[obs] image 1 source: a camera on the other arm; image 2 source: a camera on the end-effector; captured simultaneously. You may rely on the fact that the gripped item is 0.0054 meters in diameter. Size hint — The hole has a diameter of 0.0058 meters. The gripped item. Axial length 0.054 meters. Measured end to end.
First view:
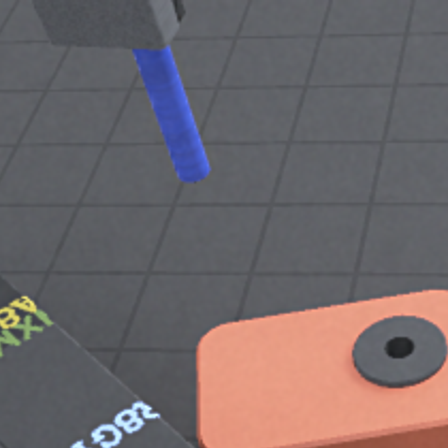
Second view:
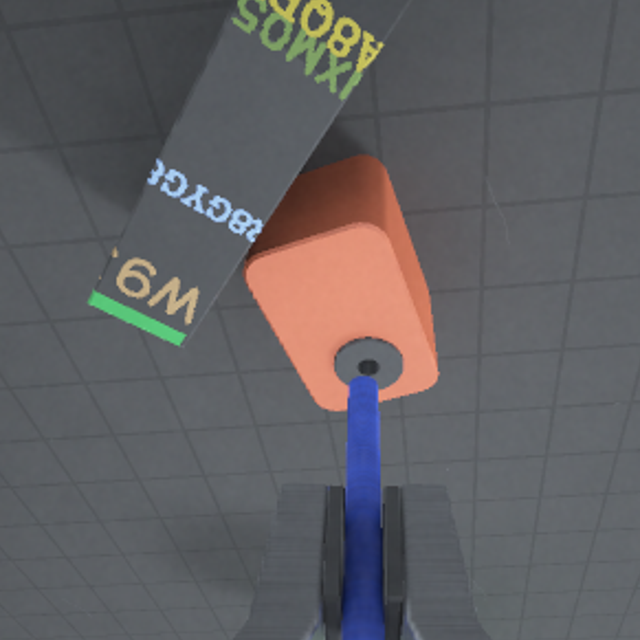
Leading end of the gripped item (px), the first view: [194, 173]
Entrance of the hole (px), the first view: [399, 347]
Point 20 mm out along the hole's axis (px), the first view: [386, 266]
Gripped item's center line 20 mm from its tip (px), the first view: [155, 60]
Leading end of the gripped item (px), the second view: [363, 385]
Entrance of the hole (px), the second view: [368, 367]
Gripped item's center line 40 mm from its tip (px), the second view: [363, 589]
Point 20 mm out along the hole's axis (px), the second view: [368, 424]
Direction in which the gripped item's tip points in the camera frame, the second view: [-0.01, -0.66, 0.75]
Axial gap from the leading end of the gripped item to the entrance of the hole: 38.0 mm
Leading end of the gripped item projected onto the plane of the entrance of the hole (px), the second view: [364, 268]
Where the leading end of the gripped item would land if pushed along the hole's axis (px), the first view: [247, 338]
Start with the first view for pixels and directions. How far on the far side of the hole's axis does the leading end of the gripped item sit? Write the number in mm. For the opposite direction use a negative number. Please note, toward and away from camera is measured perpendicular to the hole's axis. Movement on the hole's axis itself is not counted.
11.7
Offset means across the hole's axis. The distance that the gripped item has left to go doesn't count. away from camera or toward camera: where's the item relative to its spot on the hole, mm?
away from camera, 11.7 mm
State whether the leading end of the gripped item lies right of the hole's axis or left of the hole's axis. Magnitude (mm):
Left, 27.7 mm
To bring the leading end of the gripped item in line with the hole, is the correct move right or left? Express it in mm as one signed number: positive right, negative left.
27.7
